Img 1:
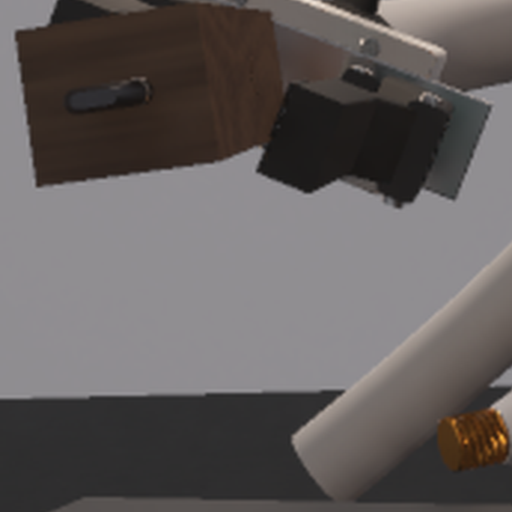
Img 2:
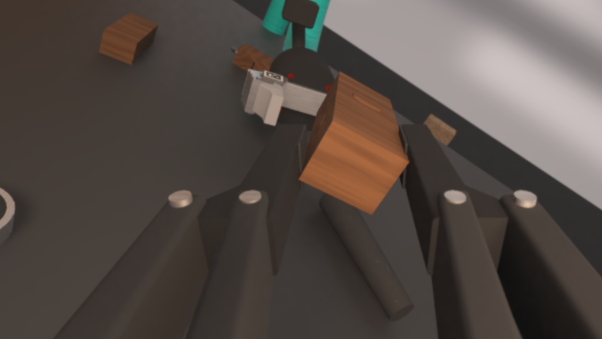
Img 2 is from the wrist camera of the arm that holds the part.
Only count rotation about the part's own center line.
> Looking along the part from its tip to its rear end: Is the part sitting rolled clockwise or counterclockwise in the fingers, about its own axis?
Counterclockwise
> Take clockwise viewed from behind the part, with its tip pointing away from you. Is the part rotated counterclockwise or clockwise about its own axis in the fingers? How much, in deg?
29.7° clockwise
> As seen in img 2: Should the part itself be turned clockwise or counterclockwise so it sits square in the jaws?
Counterclockwise
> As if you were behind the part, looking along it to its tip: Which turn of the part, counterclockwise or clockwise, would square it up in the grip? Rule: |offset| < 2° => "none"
Counterclockwise
